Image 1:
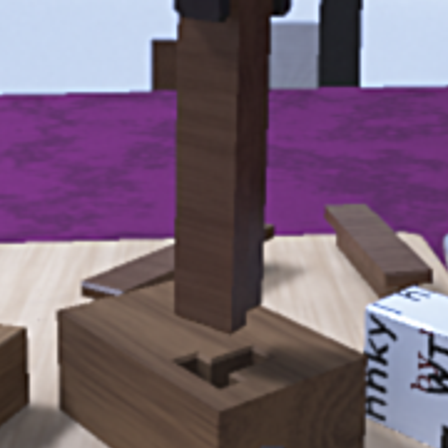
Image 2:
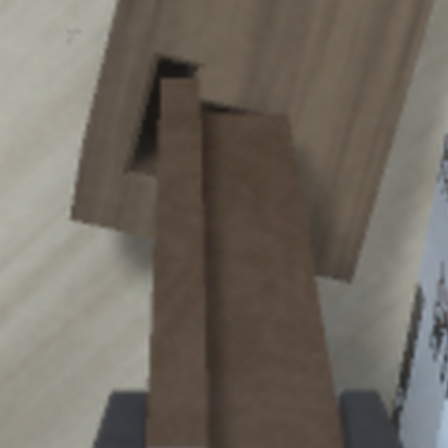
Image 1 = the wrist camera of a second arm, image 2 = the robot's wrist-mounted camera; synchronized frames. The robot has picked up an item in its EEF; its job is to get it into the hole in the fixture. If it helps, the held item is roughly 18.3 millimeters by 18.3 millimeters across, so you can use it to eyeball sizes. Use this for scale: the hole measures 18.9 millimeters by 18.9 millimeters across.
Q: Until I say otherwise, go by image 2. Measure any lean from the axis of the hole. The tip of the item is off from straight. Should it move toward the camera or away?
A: away
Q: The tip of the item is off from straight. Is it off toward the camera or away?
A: toward
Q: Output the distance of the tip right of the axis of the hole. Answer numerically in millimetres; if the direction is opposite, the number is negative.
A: 3
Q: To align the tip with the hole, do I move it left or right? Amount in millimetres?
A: 3 mm left
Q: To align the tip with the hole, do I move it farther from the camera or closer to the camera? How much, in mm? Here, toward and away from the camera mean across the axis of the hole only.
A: 3 mm farther
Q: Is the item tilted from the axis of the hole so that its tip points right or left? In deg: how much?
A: 0 degrees
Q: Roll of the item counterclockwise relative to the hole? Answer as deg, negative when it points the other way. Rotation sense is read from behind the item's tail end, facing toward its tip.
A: 14
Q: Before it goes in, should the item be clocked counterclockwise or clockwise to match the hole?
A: clockwise
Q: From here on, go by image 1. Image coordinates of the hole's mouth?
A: (230, 362)
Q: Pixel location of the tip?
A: (227, 315)
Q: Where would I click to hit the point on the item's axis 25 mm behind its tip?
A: (229, 219)
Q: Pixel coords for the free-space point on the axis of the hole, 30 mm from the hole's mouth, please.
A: (231, 245)
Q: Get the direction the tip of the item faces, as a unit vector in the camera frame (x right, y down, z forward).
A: [-0.07, 0.98, 0.21]
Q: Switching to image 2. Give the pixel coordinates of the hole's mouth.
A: (204, 131)
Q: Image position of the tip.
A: (224, 134)
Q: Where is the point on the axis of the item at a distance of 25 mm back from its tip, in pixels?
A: (229, 213)
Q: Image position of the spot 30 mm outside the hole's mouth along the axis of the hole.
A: (208, 216)
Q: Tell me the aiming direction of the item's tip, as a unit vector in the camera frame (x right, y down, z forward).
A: [0.00, -0.25, 0.97]
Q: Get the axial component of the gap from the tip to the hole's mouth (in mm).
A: 10
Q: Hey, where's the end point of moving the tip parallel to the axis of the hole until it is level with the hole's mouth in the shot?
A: (222, 108)
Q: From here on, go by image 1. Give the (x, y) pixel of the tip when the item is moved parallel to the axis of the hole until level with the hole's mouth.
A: (226, 354)
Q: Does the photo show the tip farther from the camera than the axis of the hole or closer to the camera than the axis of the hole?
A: farther
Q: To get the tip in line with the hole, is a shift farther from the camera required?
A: no
